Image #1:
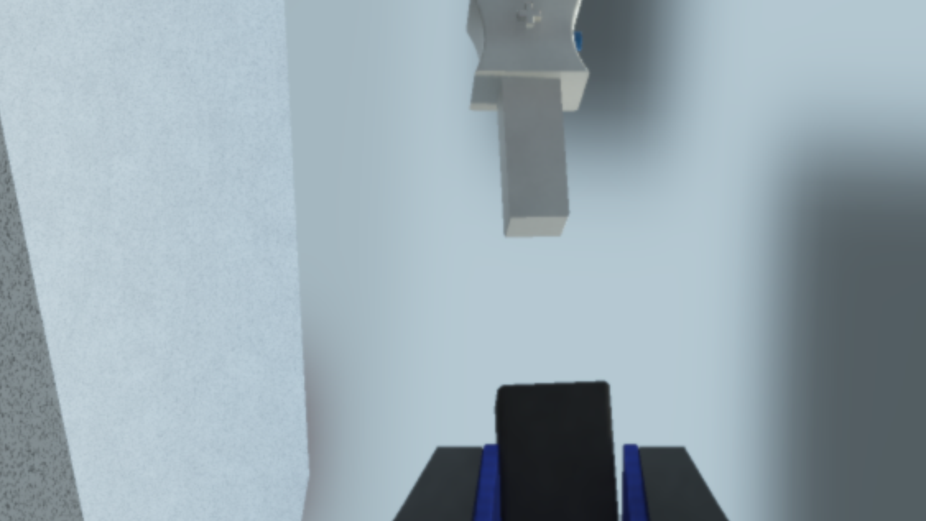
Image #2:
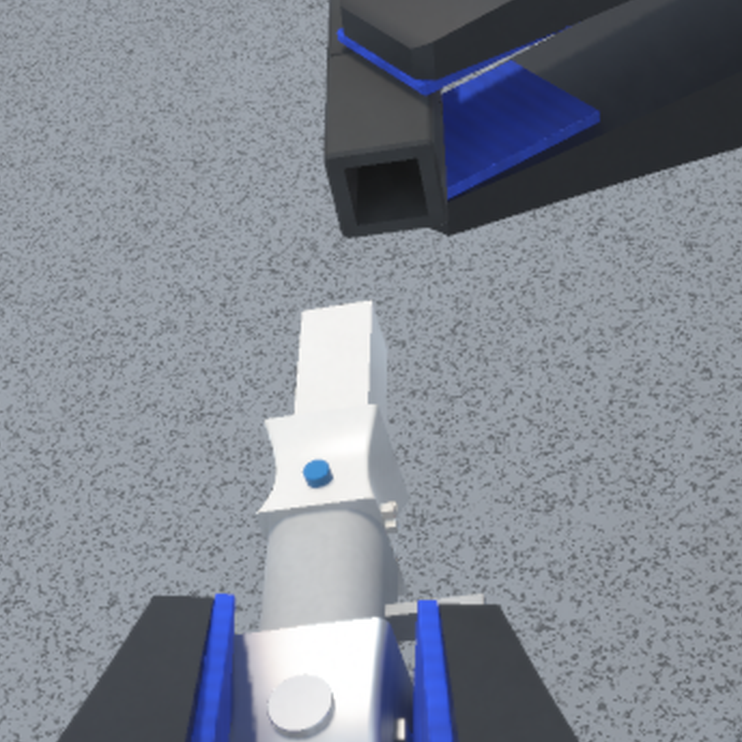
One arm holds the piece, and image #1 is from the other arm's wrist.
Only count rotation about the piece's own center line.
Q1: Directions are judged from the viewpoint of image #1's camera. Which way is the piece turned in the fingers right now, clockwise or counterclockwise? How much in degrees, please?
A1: clockwise, 15°
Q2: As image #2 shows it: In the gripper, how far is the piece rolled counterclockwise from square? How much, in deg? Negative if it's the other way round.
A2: +15
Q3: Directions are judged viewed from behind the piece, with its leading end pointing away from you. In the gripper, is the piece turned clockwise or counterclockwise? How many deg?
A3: counterclockwise, 15°
